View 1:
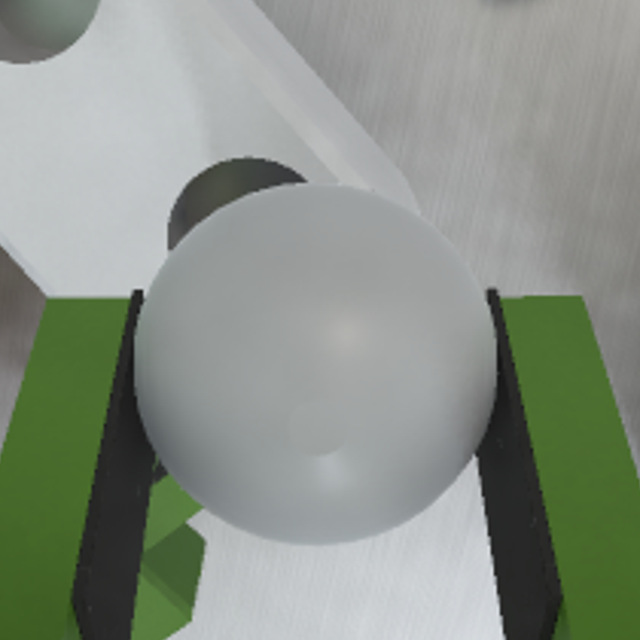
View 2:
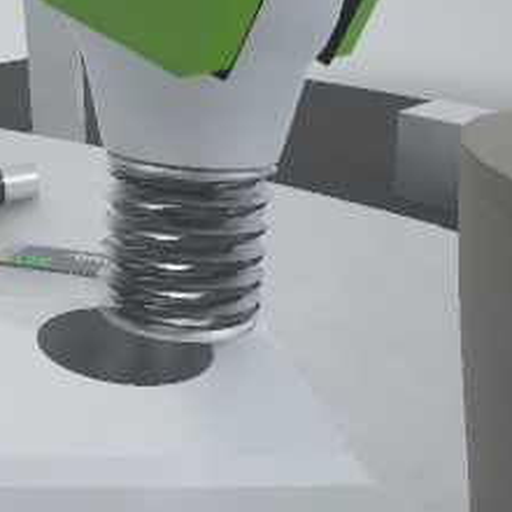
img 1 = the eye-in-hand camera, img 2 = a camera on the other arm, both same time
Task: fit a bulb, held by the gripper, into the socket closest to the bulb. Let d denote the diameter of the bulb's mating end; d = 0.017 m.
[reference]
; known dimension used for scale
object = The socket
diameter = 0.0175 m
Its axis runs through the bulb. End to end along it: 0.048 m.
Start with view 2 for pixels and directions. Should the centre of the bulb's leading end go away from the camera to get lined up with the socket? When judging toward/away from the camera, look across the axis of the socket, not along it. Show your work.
View 2: leading end at (178, 314), socket at (125, 343)
View 1: leading end at (311, 263), socket at (249, 238)
Let g be the gap along the axis, d the offset away from view 2's camera, and s the offset to the right in view 2
s ≈ 4.8 mm
In view 2 it looks 3.6 mm out along the axis: 0.91 g + 0.42 d - 0.01 s = 3.6
In view 1 it looks 6.9 mm across the axis (right is positive): 0.79 d + 0.61 s = 6.9
Solving: g = 1.7 mm, d = 5.0 mm
=> No
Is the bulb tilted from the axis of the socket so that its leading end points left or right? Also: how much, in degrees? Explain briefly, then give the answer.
Leading end at (178, 314)
20 mm back along its center line: (192, 118)
If it were straight, that would be at (202, 120)
The difference has a component of 9.4 px left
At about 10.54 px/mm, that's 9.4 / 10.54 = 0.9 mm
Its tail end leans asin(0.9 / 20) = 3° that way, so its leading end points right
=> Right, 3 degrees
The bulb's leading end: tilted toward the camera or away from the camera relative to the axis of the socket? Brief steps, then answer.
Leading end at (178, 314)
20 mm back along its center line: (192, 118)
If it were straight, that would be at (202, 120)
The difference has a component of 1.0 px away from the camera
At about 1.81 px/mm, that's 1.0 / 1.81 = 0.6 mm
Its tail end leans asin(0.6 / 20) = 2° that way, so its leading end points toward the camera
=> Toward
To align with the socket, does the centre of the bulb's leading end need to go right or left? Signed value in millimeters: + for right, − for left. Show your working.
Leading end at (178, 314), socket at (125, 343)
Gap along the axis ≈ 1.7 mm
Pushed straight in, it lands at (175, 329)
Its miss has a component of 48.0 px right
Scale that way ≈ 9.91 px/mm
Offset = 48.0 / 9.91 = 4.8 mm
=> -4.8
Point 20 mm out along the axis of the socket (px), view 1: (237, 294)
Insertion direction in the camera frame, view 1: [-0.03, -0.19, 0.98]
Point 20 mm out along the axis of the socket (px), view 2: (147, 142)
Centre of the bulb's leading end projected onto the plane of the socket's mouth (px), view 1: (311, 259)
